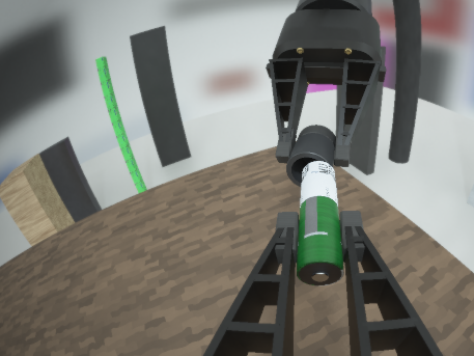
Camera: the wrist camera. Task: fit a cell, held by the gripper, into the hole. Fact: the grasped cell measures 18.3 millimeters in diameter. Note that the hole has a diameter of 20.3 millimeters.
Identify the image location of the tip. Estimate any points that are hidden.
[318, 174]
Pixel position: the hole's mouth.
[308, 172]
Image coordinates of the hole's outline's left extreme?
[291, 167]
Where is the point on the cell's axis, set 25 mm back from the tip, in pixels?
[319, 204]
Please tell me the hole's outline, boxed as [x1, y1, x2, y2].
[291, 157, 326, 185]
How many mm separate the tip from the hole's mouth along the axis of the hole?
1.4 mm
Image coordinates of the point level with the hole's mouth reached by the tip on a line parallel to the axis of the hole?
[318, 172]
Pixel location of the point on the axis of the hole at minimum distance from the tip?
[308, 173]
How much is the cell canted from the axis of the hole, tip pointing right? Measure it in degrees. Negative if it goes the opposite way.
-8
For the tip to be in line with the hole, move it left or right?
Left
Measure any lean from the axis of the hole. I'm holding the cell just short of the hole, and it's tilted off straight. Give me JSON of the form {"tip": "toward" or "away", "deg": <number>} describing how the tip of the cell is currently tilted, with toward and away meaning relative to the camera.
{"tip": "away", "deg": 4}
